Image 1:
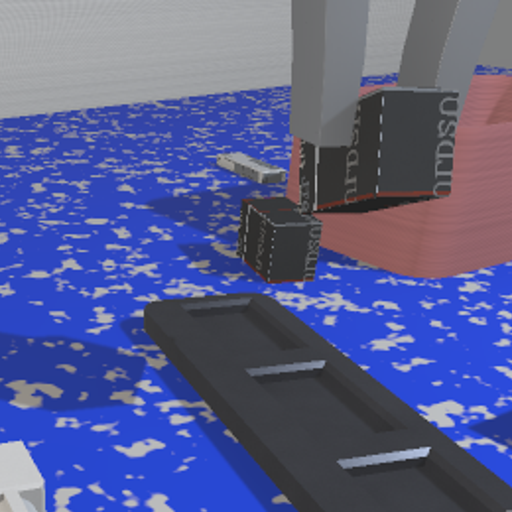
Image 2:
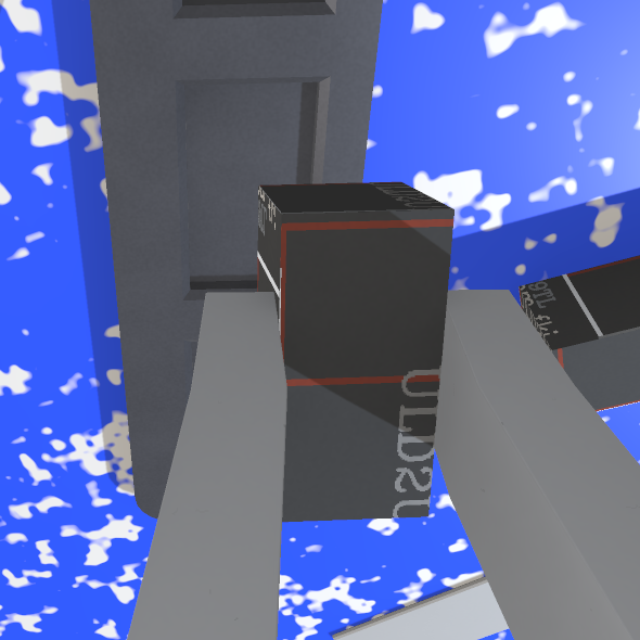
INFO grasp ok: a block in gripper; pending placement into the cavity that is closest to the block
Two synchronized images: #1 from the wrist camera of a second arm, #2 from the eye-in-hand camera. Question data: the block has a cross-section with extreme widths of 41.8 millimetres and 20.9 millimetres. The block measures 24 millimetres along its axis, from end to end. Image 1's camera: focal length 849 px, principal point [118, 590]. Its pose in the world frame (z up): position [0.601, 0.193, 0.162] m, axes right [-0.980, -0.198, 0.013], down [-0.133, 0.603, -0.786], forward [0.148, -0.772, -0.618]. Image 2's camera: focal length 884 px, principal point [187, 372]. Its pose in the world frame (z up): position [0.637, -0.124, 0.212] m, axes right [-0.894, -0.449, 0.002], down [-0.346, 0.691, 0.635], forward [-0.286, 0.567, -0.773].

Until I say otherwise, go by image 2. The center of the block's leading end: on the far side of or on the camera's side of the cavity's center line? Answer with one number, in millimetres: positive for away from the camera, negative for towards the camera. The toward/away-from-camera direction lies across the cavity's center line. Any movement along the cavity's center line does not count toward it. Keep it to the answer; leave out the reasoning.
-5
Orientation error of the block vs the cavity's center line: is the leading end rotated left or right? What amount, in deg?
Left, 6°
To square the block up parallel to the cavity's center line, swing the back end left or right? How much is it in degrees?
Left, 6°
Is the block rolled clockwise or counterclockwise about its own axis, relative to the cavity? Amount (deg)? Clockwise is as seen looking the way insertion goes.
Clockwise, 1°
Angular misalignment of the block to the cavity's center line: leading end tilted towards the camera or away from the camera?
Away
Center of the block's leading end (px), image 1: [368, 205]
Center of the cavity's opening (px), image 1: [321, 397]
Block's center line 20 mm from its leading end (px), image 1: [373, 123]
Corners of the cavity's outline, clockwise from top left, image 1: [251, 370], [323, 362], [400, 426], [319, 437]
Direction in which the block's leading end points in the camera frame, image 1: [0.04, 0.95, 0.32]
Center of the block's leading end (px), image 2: [325, 321]
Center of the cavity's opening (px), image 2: [250, 198]
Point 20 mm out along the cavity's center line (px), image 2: [256, 250]
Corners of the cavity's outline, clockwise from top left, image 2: [184, 88], [320, 85], [305, 291], [190, 294]
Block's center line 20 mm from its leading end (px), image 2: [353, 365]
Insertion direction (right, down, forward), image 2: [0.00, -0.63, 0.77]
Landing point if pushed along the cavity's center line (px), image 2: [293, 166]
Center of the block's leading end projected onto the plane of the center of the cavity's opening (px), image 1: [336, 384]
